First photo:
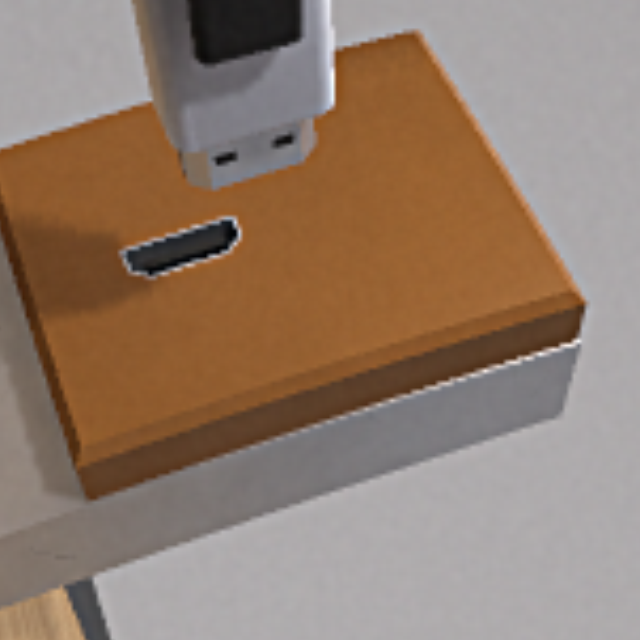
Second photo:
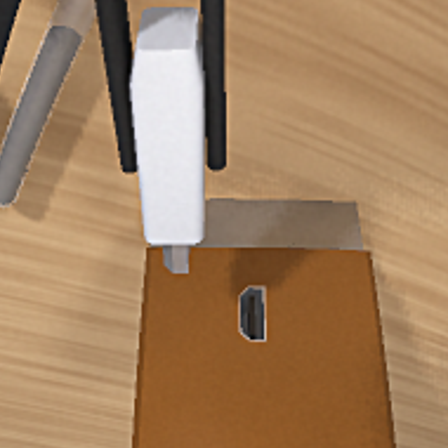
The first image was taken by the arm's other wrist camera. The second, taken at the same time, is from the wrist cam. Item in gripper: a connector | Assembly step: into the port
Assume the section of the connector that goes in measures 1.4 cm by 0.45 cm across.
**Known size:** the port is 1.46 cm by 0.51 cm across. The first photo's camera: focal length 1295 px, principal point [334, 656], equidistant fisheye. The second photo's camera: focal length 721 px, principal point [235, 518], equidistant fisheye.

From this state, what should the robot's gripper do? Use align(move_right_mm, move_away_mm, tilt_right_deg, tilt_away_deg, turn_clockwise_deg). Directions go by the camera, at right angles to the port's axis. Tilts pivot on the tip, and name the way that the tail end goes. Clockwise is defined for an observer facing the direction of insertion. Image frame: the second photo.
align(15.1, 5.8, -1, -1, 0)
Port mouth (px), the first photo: [183, 248]
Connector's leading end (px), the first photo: [251, 163]
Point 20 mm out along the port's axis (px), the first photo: [165, 144]
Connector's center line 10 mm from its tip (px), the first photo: [242, 95]
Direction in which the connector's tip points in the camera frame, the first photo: [0.03, 0.36, 0.93]
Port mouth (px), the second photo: [252, 313]
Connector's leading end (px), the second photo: [177, 246]
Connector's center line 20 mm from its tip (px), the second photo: [173, 166]
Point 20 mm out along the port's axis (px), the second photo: [255, 254]
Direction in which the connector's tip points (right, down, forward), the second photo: [-0.03, 0.37, 0.93]
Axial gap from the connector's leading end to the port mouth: 29 mm
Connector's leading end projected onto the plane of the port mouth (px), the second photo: [184, 335]
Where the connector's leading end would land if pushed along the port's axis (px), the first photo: [266, 321]

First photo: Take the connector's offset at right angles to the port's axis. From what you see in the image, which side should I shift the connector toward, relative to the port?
The left

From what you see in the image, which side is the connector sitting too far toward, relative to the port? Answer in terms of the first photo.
The right
